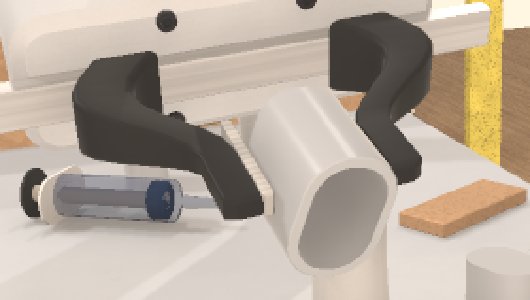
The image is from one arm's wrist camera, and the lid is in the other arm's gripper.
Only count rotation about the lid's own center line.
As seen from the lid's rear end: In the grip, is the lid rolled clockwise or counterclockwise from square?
counterclockwise
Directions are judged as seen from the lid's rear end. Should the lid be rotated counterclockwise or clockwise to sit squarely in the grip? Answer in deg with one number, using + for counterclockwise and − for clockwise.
-18
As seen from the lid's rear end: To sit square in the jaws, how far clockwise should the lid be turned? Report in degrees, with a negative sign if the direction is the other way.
18
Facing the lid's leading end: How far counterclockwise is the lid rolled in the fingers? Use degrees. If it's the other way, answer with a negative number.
-18
